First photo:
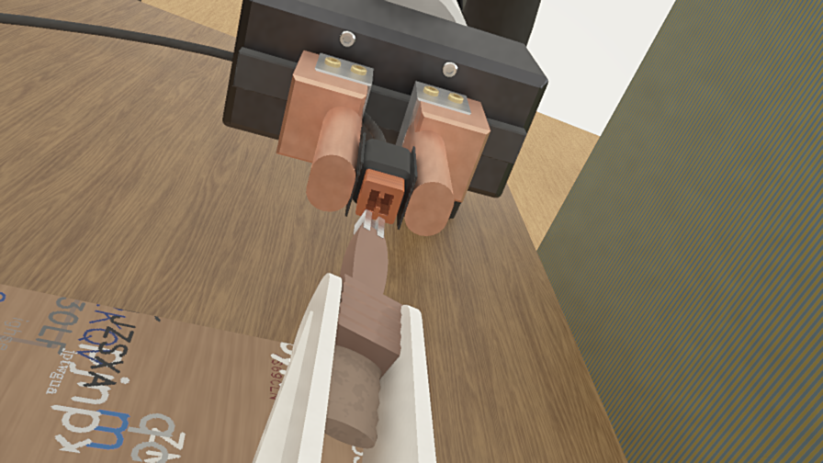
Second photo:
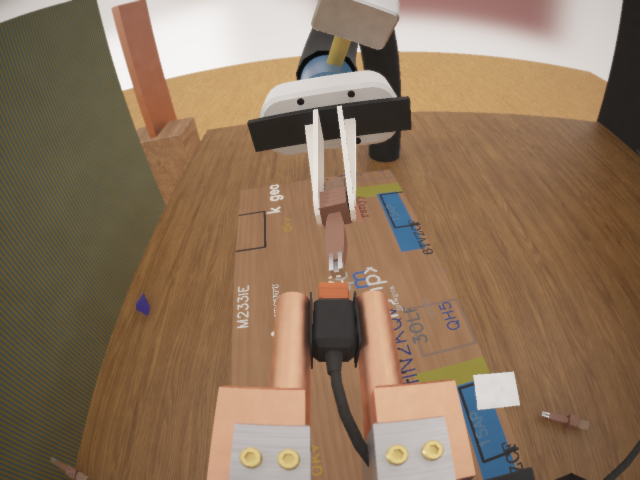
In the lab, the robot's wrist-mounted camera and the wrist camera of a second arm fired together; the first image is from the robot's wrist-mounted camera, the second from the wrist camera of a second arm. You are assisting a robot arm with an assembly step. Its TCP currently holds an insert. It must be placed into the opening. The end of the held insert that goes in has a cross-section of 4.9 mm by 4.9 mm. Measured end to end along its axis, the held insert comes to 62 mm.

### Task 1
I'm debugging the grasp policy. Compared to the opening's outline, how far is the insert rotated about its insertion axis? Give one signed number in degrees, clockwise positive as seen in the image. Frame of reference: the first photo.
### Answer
16.6°
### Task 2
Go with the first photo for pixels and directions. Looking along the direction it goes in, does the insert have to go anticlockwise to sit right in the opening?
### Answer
Yes
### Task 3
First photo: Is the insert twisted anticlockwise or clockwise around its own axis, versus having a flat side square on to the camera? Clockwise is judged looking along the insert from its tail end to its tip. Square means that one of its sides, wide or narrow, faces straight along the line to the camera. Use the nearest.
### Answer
clockwise
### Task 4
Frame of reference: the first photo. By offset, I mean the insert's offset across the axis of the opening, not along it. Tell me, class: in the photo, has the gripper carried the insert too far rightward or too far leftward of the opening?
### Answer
It has carried it too far leftward.
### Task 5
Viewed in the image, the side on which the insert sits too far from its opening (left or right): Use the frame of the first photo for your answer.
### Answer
Left
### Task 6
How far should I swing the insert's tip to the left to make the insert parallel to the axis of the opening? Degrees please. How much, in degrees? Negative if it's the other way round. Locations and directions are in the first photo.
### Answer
-0.2
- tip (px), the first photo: (369, 222)
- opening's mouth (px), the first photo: (379, 202)
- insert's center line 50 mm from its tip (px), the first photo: (351, 374)
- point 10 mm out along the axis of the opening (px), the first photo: (377, 223)
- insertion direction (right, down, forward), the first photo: [0.01, -0.50, 0.87]
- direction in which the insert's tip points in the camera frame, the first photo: [0.00, -0.49, 0.87]
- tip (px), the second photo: (337, 273)
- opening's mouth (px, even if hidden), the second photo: (333, 292)
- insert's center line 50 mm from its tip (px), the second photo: (334, 194)
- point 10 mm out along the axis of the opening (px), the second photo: (332, 270)
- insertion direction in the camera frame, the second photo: [-0.02, 0.66, -0.75]
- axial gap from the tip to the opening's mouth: 9 mm
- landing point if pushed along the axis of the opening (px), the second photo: (337, 293)
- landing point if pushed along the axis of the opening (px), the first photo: (372, 203)
